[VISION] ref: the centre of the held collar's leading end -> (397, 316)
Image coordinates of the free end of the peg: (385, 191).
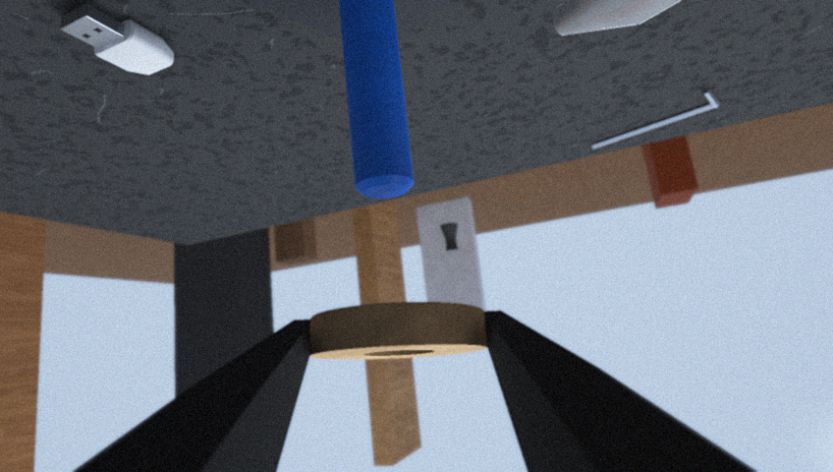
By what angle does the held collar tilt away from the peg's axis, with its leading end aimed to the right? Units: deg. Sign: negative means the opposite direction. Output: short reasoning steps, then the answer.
Leading end at (397, 316)
10 mm back along its center line: (399, 358)
If it were straight, that would be at (402, 358)
The difference has a component of 2.7 px to the left
At about 4.21 px/mm, that's 2.7 / 4.21 = 0.6 mm
Its tail end leans asin(0.6 / 10) = 3° that way, so its leading end points to the right
=> 3
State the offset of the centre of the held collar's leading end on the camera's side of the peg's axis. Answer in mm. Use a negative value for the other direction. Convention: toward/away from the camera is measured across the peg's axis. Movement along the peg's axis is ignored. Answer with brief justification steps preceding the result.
Leading end at (397, 316), peg at (385, 191)
Gap along the axis ≈ 31.8 mm
Pushed straight on, it lands at (385, 191)
Its miss has a component of 0.2 px nearer to the camera
Scale that way ≈ 1.18 px/mm
Offset = 0.2 / 1.18 = 0.2 mm
=> 0.2
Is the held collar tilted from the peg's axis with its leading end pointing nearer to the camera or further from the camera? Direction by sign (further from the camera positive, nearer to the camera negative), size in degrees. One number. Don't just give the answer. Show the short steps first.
If it were straight, the held collar would be seen about 87° from end-on
It's seen about 82° from end-on
Its tail end leans 87 - 82 = 5° nearer to the camera, so its leading end points further from the camera
=> 5
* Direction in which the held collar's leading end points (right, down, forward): [-0.05, -0.96, 0.29]
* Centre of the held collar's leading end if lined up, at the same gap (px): (397, 316)
